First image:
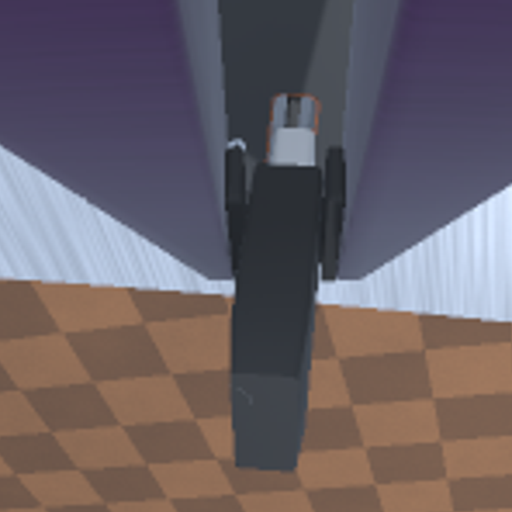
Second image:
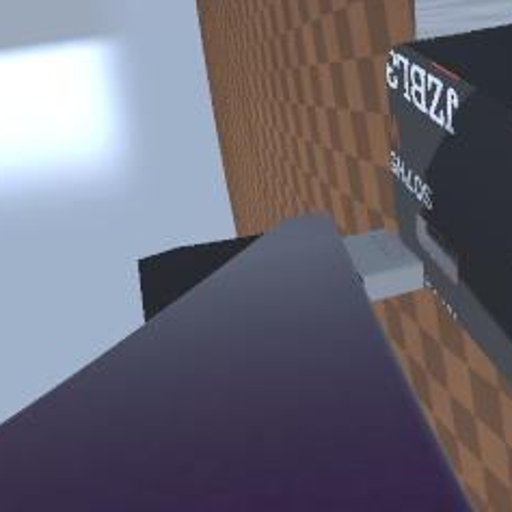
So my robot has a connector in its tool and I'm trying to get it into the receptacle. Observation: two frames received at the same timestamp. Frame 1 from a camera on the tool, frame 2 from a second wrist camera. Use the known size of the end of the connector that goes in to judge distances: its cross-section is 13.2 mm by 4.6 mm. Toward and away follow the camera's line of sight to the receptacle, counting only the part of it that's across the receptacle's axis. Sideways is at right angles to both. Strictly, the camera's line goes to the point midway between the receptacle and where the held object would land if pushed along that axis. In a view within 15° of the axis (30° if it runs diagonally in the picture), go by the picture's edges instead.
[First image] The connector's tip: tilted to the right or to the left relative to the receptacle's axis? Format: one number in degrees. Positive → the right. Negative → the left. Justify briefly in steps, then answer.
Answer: Tip at (294, 168)
30 mm back along its center line: (271, 366)
If it were straight, that would be at (284, 371)
The difference has a component of 13.6 px to the left
At about 9.79 px/mm, that's 13.6 / 9.79 = 1.4 mm
Its rear end leans asin(1.4 / 30) = 3° that way, so its tip points to the right
Answer: 3

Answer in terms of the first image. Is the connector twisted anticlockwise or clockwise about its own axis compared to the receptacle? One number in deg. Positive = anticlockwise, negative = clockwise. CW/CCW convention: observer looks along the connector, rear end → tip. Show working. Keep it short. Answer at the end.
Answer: Across its tip, its midline runs from (275, 167) to (314, 169)
Matched to the receptacle, that would run from (275, 165) to (313, 170)
So it's rolled about 5° anticlockwise
Answer: 5

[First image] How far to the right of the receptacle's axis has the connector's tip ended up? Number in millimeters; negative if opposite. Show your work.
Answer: Tip at (294, 168), receptacle at (291, 137)
Gap along the axis ≈ 4.6 mm
Pushed straight in, it lands at (296, 142)
Its miss has a component of 5.0 px to the right
Scale that way ≈ 8.16 px/mm
Offset = 5.0 / 8.16 = 0.6 mm
Answer: 0.6

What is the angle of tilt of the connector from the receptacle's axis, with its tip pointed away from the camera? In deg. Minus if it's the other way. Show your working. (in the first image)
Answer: If it were straight, the connector would be seen about 44° from end-on
It's seen about 42° from end-on
Its rear end leans 44 - 42 = 2° nearer to the camera, so its tip points further from the camera
Answer: 2

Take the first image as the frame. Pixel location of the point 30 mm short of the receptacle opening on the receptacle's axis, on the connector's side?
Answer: (281, 331)

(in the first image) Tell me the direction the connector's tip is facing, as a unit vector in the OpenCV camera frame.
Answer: [0.09, -0.83, 0.54]

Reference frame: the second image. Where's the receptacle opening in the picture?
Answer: (436, 247)

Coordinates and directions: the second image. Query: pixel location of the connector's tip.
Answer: (405, 256)

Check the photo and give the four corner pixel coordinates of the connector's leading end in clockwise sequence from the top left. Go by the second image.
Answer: (386, 225), (424, 262), (425, 290), (388, 251)

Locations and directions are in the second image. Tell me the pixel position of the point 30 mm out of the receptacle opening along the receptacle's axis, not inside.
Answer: (232, 297)

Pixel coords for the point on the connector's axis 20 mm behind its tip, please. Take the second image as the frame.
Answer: (270, 286)

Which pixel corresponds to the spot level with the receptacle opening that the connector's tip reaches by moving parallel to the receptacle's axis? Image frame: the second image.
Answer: (433, 248)
